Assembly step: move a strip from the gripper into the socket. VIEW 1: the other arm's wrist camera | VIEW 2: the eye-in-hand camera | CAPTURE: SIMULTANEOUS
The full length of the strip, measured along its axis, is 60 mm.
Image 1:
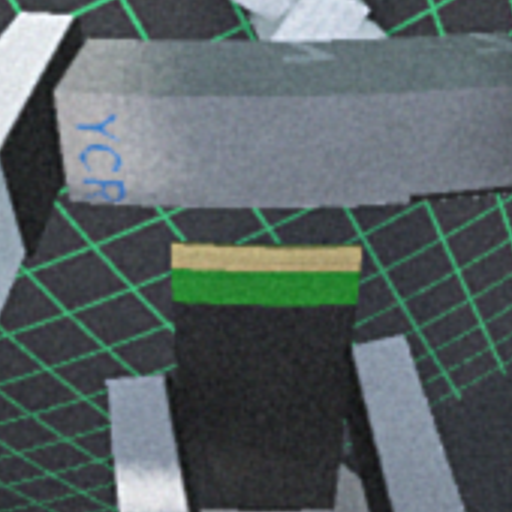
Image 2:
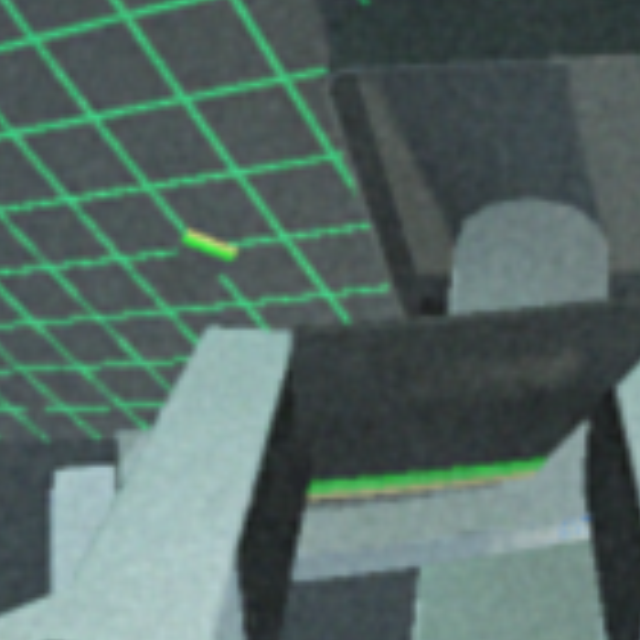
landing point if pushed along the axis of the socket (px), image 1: (264, 190)
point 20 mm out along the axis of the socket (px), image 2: (391, 445)
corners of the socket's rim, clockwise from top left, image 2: (279, 501), (498, 472), (500, 484), (280, 513)
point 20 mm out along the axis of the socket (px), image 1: (286, 294)
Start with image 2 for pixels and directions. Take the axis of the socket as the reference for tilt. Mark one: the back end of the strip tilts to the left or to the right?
right
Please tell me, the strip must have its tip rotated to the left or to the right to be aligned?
To the right.
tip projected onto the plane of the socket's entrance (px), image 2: (414, 506)
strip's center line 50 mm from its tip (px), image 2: (480, 360)
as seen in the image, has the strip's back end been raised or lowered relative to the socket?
it's been lowered.
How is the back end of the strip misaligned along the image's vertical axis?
Tilted down
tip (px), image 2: (416, 486)
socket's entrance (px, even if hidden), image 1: (284, 182)
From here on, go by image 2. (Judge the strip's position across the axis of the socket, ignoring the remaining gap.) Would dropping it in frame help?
No
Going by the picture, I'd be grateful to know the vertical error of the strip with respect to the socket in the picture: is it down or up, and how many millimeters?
Down, 1.4 mm
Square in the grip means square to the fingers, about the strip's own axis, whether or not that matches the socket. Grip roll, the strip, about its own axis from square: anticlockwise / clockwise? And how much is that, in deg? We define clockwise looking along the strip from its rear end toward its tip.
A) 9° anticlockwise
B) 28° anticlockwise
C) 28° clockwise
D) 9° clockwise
A
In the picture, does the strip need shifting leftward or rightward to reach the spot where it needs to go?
It needs shifting leftward.
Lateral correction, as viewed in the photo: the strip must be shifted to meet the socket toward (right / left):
Left
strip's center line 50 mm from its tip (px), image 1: (260, 477)
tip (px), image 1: (266, 245)
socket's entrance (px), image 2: (390, 494)
